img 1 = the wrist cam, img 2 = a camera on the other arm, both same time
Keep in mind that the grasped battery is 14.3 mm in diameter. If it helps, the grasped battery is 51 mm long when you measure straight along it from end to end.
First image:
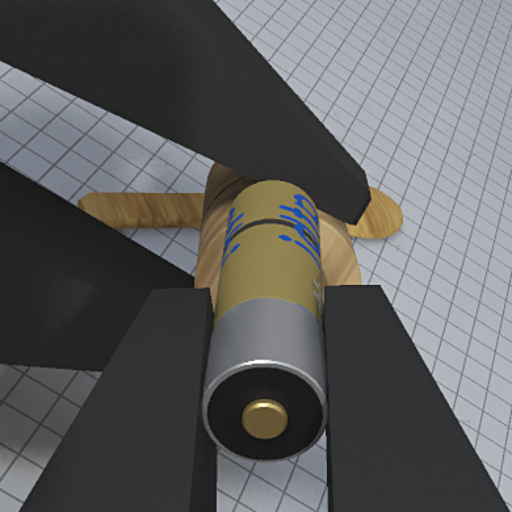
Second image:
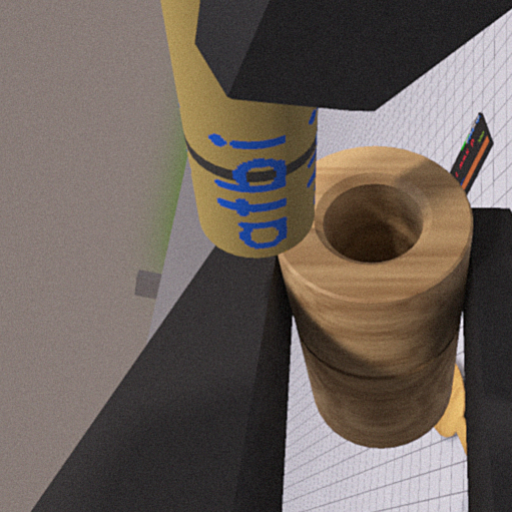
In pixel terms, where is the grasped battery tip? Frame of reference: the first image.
(273, 222)

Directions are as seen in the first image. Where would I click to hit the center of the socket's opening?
(278, 290)

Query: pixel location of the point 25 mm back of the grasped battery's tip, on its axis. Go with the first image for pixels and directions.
(269, 302)

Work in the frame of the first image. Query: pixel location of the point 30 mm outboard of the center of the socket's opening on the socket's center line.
(285, 370)

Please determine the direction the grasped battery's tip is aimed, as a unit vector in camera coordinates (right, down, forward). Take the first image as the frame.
[0.00, -0.54, 0.84]

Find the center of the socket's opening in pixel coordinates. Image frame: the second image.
(373, 216)

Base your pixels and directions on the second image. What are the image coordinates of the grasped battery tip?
(257, 213)

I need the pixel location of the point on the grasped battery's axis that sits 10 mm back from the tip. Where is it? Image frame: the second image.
(253, 158)

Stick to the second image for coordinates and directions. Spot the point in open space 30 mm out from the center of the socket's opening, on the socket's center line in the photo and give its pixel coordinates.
(363, 48)

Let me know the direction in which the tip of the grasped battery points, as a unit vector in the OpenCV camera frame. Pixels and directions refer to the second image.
[-0.12, 0.57, 0.81]

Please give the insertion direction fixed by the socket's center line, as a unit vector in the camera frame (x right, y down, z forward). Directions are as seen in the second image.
[0.00, 0.57, 0.82]

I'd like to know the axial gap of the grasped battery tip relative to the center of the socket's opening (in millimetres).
11.6

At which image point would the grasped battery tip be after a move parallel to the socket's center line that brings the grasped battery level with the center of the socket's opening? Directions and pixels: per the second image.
(271, 265)

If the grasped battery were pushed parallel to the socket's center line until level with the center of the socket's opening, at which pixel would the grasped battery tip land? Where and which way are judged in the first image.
(271, 199)

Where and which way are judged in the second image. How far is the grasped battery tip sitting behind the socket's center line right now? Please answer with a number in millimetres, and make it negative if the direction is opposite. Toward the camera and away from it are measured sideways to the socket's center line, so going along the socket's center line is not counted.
-6.1

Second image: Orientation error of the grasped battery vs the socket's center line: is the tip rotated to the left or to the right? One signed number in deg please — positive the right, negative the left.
-7

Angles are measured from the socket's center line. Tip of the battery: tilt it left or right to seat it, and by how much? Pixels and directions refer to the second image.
Right by 7°

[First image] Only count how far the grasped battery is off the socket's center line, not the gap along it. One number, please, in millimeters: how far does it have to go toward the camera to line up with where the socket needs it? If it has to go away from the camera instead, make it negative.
-16.5 mm
